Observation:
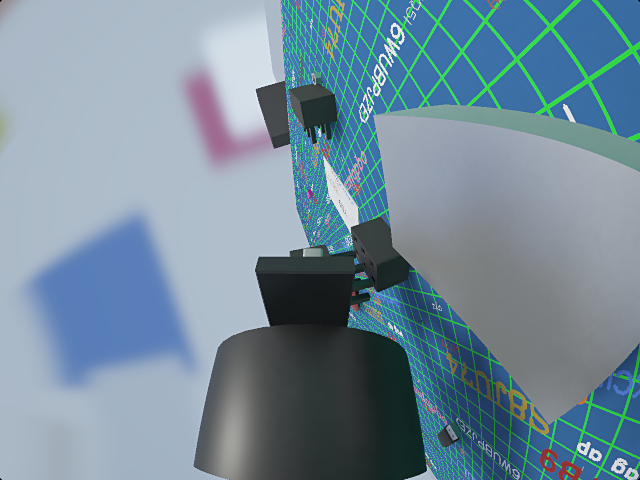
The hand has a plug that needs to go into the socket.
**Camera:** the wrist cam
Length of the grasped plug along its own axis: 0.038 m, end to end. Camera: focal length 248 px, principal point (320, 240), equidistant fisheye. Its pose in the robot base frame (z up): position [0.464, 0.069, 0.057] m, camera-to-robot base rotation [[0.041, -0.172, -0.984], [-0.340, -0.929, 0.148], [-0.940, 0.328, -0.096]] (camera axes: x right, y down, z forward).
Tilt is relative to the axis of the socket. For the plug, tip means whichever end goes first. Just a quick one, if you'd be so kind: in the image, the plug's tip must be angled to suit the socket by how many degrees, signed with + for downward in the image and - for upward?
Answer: -7.5°
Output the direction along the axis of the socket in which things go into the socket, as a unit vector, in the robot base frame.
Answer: [0.00, 0.00, -1.00]
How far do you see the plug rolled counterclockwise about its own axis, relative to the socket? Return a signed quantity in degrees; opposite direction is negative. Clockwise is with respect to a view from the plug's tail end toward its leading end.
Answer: 0.0
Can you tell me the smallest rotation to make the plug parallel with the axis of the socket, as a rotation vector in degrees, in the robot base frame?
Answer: [8, -9, 0]
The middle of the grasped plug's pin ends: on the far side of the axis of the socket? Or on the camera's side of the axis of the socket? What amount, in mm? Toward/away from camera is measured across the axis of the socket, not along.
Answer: Unclear from this view: probably between 12.0 mm to the camera's side and 1.0 mm to the camera's side. A closer look or another angle would help.
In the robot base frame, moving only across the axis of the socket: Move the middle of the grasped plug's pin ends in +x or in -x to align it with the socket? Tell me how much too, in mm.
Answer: Hard to tell from this view: somewhere between 11.0 mm -x and 0.0 mm. A closer look or another angle would help.
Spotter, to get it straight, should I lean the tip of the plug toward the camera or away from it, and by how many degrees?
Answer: Toward the camera, 8.9°
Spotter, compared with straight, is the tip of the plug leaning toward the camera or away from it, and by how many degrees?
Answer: Away from the camera, 8.9°
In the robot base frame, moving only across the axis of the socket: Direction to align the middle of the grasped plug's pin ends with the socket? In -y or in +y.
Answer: +y
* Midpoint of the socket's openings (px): (363, 259)
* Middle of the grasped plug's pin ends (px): (361, 274)
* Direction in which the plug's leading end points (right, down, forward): [0.96, -0.17, 0.22]
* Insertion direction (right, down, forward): [0.94, -0.33, 0.10]
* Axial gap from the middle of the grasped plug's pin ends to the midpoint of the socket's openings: 5.5 mm
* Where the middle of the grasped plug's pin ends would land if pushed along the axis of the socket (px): (370, 271)
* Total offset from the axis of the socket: 9.5 mm
